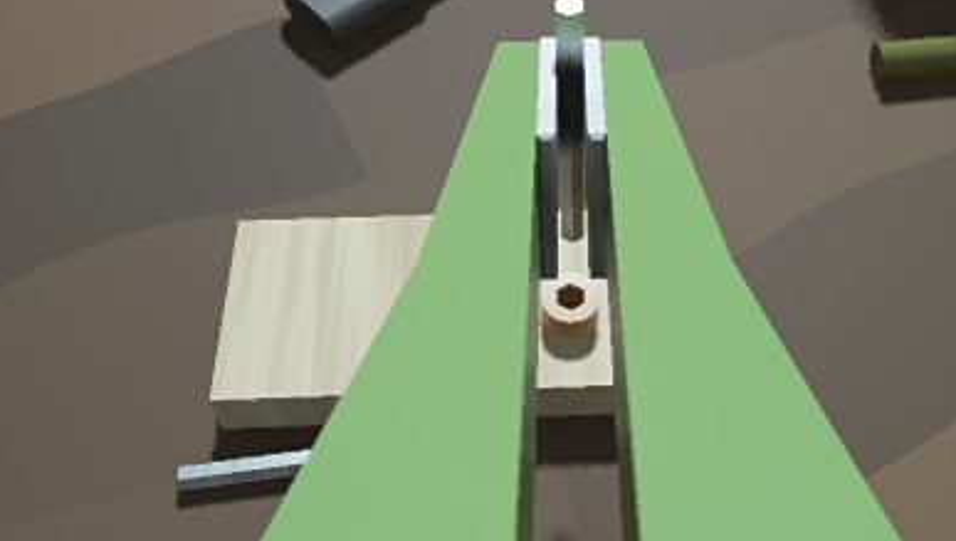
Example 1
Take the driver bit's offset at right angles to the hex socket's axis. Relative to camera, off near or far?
Near
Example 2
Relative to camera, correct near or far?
Far
